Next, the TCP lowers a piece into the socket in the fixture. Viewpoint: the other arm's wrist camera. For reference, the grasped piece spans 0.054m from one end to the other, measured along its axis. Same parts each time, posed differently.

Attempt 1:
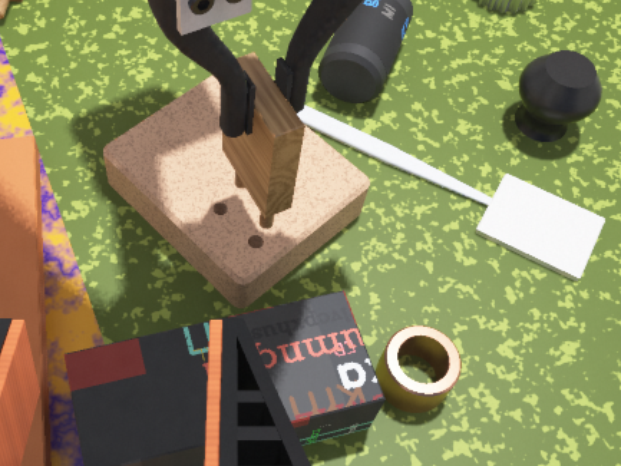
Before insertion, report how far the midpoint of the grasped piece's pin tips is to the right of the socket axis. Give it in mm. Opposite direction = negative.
4.7
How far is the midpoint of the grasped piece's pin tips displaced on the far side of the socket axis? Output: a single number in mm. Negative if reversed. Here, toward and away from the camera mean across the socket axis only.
3.4
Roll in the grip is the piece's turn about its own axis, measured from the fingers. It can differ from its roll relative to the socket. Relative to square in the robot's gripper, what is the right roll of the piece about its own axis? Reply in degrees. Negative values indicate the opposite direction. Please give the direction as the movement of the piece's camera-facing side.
0
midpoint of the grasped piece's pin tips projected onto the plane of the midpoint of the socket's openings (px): (252,217)

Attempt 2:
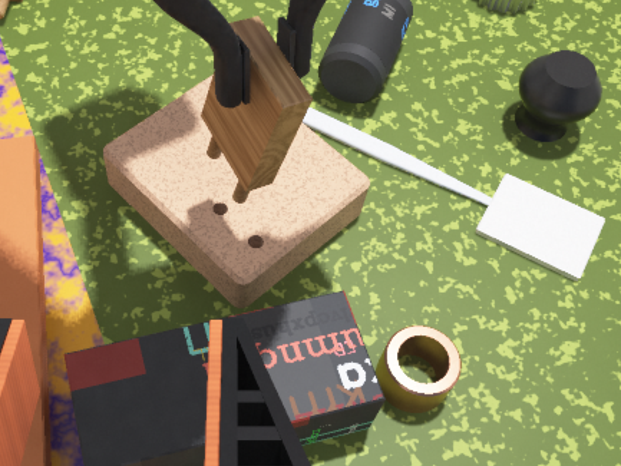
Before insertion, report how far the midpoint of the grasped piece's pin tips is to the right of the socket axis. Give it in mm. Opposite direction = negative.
-4.8
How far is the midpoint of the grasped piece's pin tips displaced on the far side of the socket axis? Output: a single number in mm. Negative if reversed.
4.5
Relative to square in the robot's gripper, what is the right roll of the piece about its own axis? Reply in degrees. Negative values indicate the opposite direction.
-1
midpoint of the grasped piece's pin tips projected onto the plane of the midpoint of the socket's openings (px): (224,213)

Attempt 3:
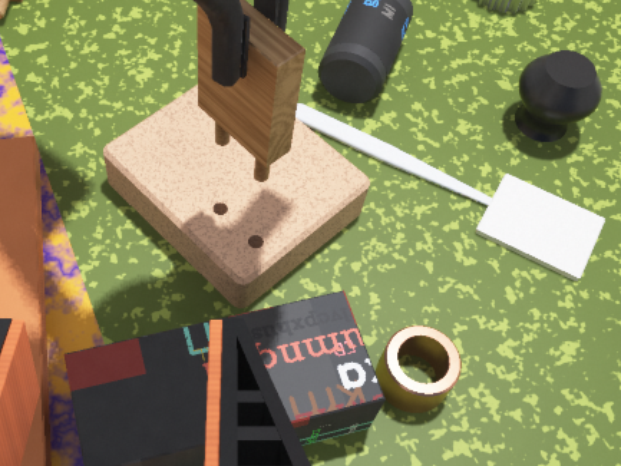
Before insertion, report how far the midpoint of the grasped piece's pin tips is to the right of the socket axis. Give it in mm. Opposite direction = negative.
-0.3
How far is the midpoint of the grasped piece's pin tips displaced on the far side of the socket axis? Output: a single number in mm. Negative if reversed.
2.8
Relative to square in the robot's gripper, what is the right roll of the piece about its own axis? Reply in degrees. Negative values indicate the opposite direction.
-13
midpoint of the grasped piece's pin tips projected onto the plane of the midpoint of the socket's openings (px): (237,218)

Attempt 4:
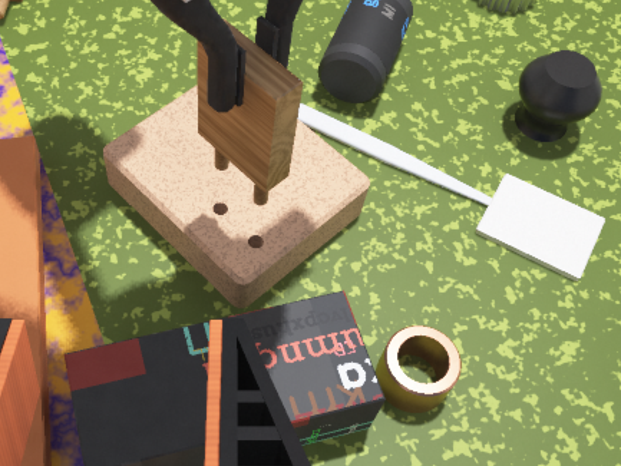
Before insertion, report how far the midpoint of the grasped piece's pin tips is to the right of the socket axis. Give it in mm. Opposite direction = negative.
0.0
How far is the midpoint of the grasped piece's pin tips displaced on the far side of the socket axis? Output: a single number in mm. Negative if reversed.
0.0
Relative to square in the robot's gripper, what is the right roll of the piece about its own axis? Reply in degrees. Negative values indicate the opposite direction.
0
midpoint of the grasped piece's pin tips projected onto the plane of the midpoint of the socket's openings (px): (237,225)

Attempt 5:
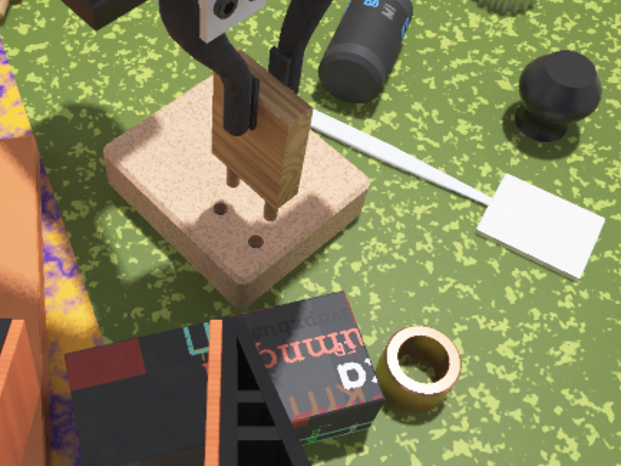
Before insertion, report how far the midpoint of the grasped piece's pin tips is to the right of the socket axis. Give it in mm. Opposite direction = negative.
3.8
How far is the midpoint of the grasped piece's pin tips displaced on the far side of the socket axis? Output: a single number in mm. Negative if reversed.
3.0
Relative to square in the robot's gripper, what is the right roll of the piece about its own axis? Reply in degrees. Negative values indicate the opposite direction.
0
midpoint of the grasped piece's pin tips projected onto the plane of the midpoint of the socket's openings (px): (249,218)

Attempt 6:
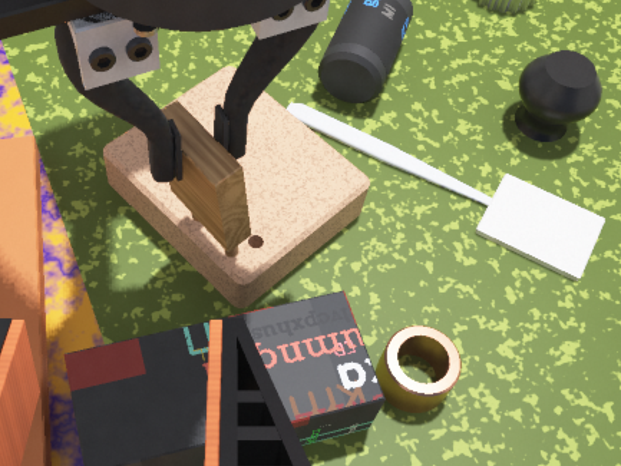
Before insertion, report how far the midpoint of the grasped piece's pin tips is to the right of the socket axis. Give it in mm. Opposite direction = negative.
-7.4
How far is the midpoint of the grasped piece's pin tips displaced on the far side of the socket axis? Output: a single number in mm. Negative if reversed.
-5.8
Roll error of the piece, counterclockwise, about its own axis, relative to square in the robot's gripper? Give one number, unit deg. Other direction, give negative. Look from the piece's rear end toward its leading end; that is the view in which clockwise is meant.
15
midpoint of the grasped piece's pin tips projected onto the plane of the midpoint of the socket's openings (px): (215,238)
